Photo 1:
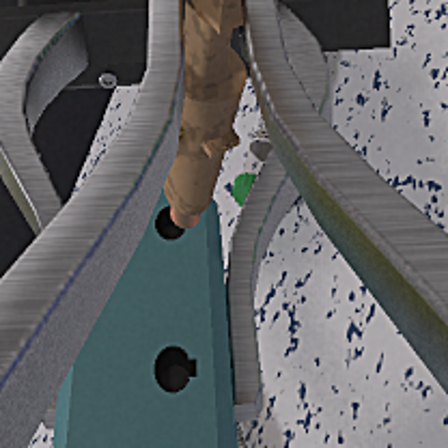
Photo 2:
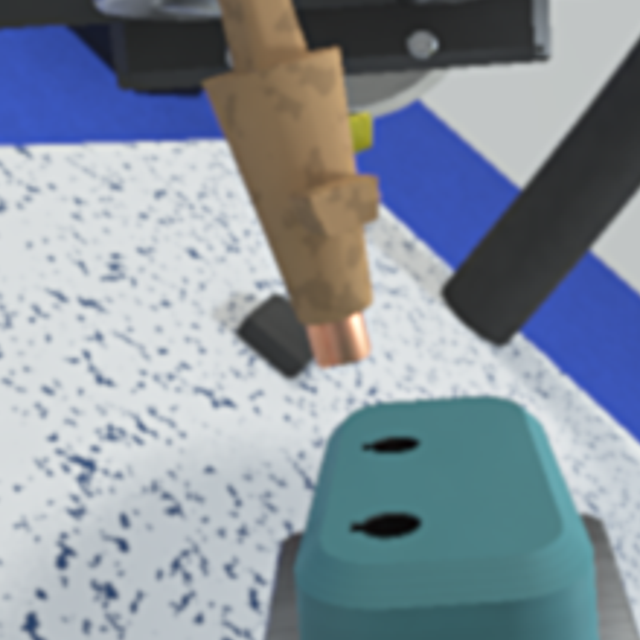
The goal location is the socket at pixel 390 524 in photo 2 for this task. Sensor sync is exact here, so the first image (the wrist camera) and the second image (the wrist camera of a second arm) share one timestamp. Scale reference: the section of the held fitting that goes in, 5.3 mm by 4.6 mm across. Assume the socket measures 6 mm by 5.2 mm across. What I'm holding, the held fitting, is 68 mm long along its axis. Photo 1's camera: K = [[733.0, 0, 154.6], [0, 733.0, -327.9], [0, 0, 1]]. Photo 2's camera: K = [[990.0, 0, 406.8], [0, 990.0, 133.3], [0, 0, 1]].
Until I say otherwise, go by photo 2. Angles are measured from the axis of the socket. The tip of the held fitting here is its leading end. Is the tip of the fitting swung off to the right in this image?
Yes.
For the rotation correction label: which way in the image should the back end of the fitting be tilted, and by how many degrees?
Right, 10°
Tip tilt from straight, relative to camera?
6° away from the camera.
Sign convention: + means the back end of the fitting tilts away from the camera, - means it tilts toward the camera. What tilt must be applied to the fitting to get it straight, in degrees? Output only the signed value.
+6
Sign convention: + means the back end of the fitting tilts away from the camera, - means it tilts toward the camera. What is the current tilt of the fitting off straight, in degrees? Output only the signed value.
-6
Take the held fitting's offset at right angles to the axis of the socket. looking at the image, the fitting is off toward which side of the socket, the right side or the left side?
the left side
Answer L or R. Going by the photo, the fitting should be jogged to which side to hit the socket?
R
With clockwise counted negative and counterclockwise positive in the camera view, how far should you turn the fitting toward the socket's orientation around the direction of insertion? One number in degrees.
-31°
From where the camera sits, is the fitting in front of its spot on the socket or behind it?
behind
